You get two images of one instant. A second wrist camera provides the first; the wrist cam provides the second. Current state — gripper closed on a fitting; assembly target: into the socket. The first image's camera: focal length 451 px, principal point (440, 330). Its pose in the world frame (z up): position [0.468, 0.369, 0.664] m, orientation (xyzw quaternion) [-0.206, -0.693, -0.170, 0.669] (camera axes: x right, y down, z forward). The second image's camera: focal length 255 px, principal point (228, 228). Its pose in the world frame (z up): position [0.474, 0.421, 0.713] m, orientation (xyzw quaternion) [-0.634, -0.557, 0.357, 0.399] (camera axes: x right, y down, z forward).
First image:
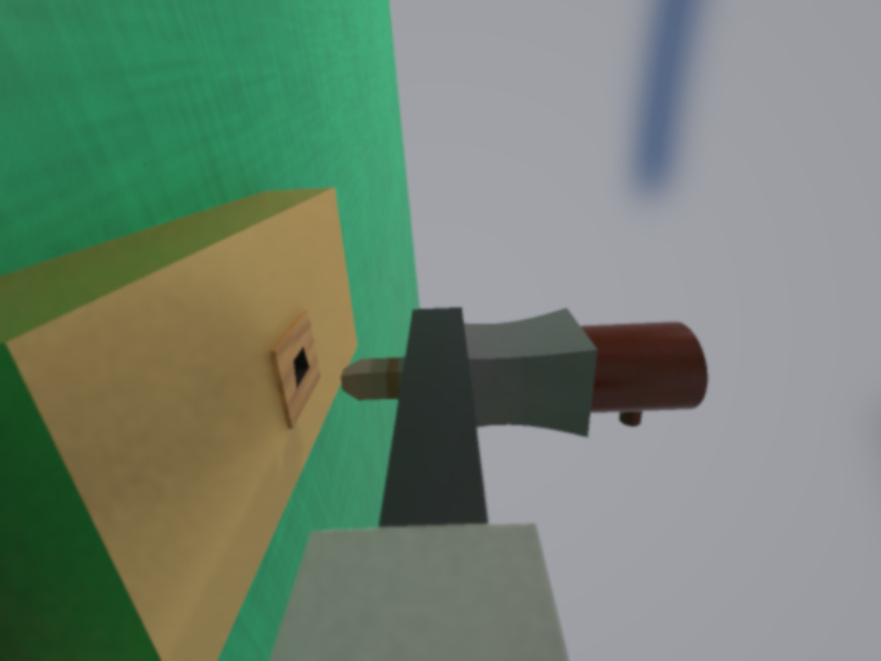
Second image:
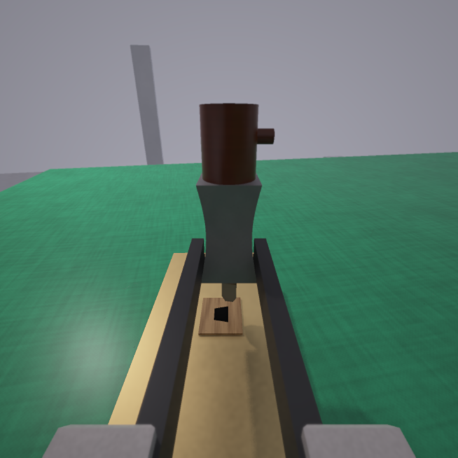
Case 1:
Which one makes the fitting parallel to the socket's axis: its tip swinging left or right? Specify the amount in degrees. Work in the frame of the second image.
1° right
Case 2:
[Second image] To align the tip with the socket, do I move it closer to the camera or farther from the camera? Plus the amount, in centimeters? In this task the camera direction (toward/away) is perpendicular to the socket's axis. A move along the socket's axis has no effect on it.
0.03 cm farther
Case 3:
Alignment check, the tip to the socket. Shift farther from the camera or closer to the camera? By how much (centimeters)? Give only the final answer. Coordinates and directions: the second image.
0.03 cm farther
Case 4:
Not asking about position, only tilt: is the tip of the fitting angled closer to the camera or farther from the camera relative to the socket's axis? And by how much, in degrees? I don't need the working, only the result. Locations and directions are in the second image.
1° closer
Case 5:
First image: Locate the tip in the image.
(343, 378)
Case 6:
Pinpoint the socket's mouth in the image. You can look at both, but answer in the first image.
(301, 365)
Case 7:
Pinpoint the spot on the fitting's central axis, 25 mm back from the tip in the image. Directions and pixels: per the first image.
(448, 373)
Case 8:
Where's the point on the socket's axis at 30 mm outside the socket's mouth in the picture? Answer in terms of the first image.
(428, 360)
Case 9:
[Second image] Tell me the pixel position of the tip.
(229, 298)
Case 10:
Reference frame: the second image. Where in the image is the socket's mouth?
(221, 313)
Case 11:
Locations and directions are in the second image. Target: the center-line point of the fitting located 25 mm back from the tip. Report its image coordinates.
(229, 249)
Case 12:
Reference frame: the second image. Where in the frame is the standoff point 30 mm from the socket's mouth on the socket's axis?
(219, 259)
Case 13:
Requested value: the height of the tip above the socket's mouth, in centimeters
0.95
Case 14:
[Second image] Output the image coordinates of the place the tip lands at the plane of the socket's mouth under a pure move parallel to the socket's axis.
(229, 314)
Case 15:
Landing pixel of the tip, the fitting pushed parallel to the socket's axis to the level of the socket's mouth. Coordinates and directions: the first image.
(303, 379)
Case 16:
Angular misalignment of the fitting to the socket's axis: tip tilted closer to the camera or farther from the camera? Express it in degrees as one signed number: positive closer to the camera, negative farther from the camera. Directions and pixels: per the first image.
2
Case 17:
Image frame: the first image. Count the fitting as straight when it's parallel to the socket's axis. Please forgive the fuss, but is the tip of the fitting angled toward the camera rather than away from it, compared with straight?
Yes
